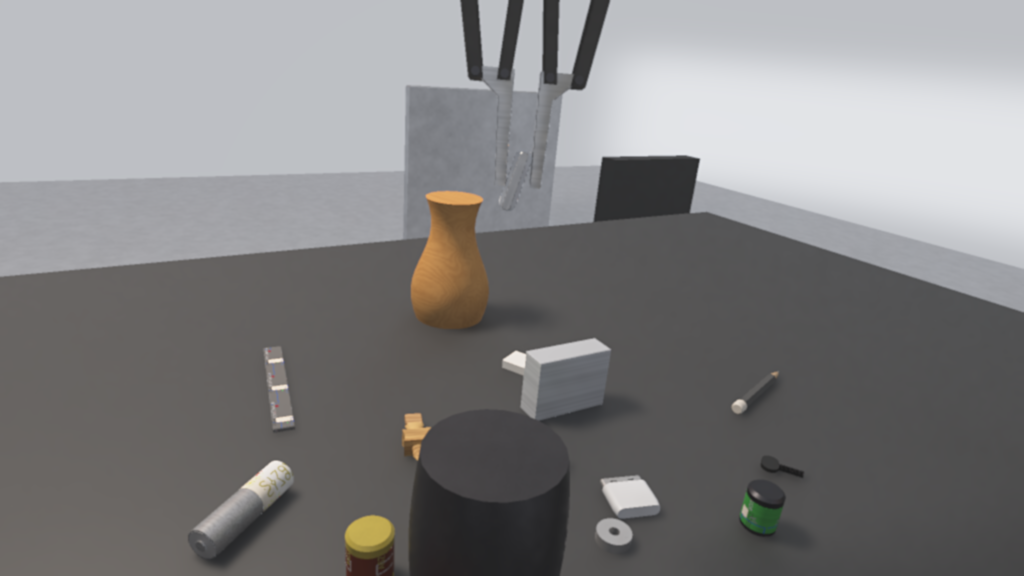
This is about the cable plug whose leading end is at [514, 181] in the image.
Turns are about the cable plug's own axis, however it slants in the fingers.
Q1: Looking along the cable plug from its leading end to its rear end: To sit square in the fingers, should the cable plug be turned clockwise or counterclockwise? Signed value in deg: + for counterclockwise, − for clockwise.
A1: 15
